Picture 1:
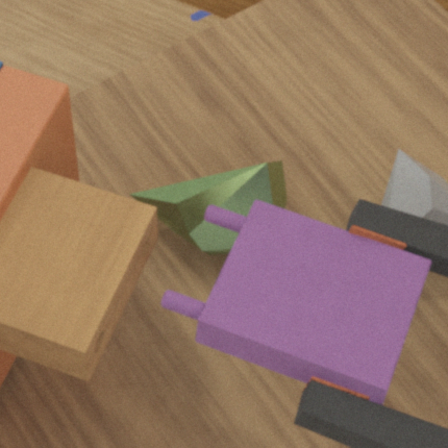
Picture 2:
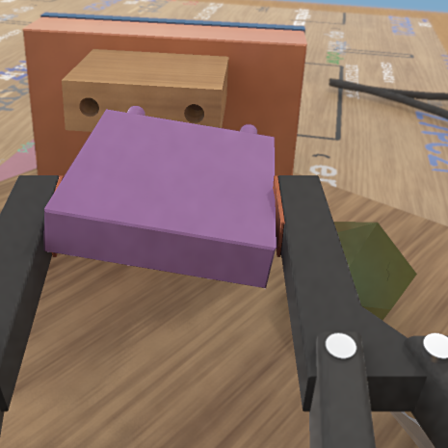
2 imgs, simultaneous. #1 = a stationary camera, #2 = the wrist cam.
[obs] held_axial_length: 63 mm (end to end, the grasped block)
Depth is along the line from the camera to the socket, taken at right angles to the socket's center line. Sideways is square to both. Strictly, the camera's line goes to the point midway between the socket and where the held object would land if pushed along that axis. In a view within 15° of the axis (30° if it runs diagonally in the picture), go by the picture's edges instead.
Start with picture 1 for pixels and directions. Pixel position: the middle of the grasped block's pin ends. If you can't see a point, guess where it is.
[185, 253]

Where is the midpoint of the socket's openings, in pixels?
[123, 292]

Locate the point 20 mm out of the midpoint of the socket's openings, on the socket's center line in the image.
[193, 316]

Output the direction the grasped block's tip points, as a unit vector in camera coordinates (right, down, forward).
[-0.93, -0.32, 0.20]

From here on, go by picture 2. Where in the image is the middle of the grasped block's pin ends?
[192, 122]

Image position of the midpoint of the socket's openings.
[141, 110]

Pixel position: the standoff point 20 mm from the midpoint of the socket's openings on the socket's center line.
[128, 135]

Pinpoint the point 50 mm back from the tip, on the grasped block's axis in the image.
[166, 216]

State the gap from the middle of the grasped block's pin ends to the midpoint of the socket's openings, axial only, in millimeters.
11.4 mm

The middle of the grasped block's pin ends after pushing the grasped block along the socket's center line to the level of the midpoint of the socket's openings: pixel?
[196, 108]

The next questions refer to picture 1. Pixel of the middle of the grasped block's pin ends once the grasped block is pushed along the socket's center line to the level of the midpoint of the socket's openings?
[147, 240]

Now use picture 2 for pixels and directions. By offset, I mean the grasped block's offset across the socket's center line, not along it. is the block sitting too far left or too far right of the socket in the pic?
too far right

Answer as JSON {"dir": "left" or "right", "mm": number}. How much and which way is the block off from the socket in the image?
{"dir": "right", "mm": 15.0}

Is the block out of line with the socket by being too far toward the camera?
Yes

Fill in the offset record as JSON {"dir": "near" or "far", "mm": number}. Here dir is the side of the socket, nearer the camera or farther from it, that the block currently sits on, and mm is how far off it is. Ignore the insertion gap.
{"dir": "near", "mm": 7.4}

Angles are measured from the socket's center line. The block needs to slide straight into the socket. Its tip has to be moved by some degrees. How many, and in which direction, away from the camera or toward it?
2 degrees, away from the camera.

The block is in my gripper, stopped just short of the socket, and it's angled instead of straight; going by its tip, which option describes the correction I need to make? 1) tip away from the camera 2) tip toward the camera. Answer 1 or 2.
1

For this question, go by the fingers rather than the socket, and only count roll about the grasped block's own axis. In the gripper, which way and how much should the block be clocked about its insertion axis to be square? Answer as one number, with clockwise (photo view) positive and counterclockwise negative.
-8°

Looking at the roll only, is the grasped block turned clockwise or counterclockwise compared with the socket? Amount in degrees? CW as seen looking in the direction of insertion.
clockwise, 6°

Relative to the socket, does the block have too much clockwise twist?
Yes.
